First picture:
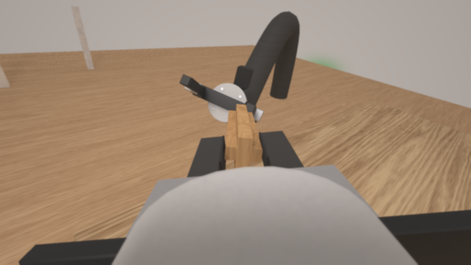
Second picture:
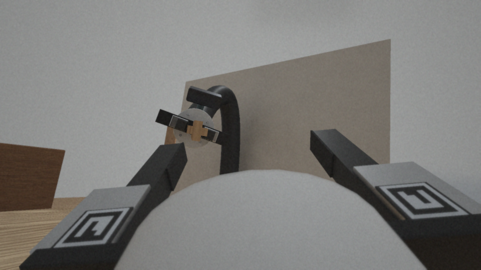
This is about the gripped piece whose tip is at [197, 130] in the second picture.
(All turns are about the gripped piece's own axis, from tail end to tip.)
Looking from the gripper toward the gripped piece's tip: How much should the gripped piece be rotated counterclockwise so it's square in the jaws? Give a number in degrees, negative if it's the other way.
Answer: 11.3
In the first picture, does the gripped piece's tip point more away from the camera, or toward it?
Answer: away
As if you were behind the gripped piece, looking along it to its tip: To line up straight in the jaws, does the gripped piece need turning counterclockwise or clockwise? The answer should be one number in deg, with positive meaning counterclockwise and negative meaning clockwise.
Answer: 11.3
